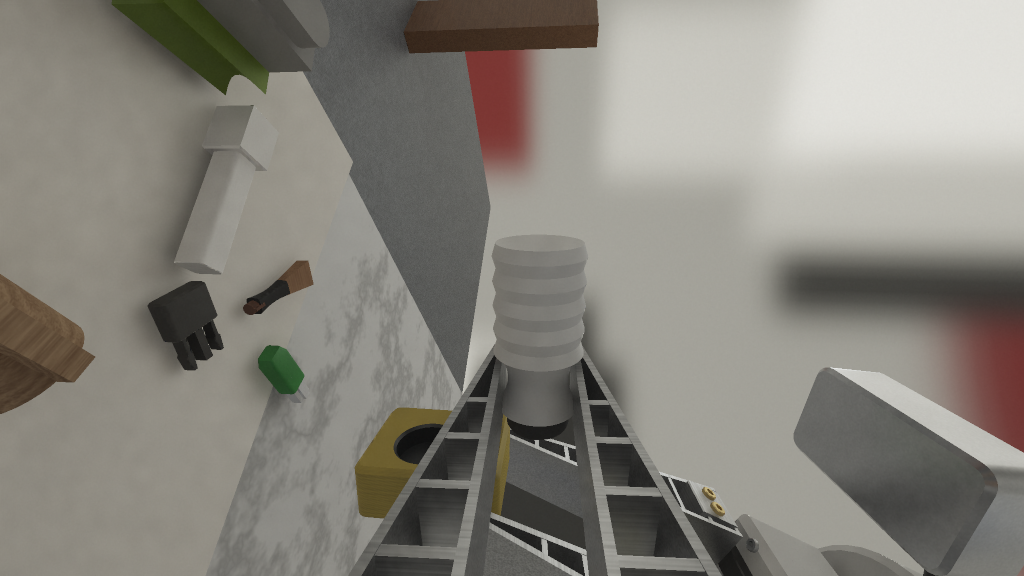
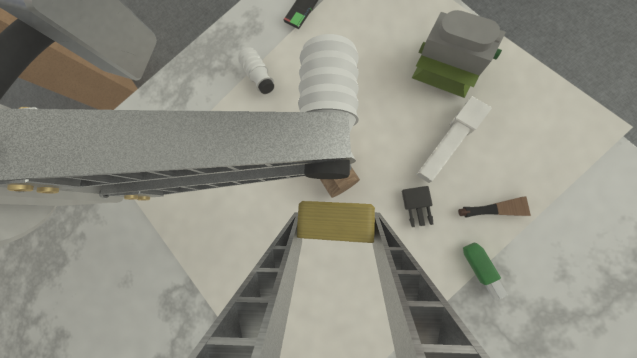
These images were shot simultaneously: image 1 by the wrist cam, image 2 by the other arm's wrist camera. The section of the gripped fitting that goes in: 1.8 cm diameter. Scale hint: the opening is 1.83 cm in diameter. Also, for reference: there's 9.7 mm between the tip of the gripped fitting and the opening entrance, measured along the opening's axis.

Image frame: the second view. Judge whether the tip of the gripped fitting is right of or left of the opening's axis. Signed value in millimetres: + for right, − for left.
-3.7
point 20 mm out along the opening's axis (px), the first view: (424, 383)
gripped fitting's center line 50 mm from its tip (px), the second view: (328, 59)
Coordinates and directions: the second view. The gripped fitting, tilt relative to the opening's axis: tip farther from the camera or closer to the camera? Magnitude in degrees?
closer, 1.2 degrees
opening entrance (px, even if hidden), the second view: (333, 203)
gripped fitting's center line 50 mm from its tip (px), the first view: (539, 254)
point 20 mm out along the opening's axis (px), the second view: (335, 165)
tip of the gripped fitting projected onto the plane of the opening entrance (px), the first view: (536, 449)
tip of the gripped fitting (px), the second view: (326, 176)
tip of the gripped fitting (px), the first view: (537, 421)
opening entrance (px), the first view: (427, 442)
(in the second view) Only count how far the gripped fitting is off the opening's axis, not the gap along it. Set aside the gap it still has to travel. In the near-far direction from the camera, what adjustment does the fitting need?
Move it farther from the camera.
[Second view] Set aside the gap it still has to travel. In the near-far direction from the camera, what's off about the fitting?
It's too near the camera.
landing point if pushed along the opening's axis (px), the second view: (325, 201)
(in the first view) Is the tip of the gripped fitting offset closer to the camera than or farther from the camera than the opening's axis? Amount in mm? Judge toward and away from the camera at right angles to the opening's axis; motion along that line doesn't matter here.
closer, 5.5 mm
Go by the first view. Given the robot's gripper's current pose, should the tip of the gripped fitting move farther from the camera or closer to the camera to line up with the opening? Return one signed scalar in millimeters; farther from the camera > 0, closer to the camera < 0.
5.5
